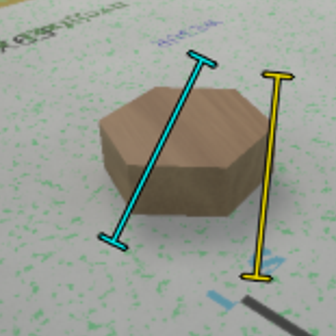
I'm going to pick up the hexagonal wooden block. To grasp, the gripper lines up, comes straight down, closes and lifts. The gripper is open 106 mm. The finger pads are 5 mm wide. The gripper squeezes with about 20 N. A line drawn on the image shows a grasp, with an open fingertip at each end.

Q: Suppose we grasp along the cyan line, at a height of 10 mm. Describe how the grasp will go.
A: It's held firmly, and lifts cleanly.
